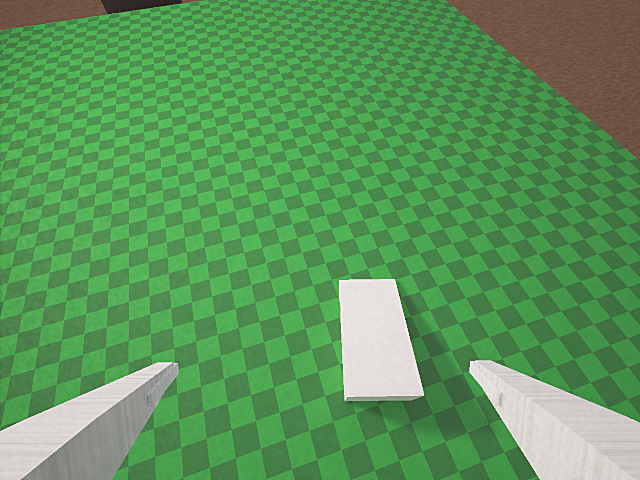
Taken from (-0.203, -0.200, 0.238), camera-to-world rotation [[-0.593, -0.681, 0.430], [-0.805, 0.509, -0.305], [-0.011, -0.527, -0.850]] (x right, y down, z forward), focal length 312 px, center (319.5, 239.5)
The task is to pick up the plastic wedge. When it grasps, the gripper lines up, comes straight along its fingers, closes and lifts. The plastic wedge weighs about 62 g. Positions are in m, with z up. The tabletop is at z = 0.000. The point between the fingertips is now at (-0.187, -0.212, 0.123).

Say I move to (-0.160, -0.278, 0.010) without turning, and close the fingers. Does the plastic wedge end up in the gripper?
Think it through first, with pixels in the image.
Open fingertips: (305, 308) and (439, 307)
Their height above the table: 0.010 m
Way in: clear.
The fingers overlap it by 0.005 m from their tips.
Width at the pads: 0.045 m
Once gripped, the pads press on it head-on.
Weight: about 62 g
Center of mass: (375, 348)
The pads can hold that.
Answer: Yes.
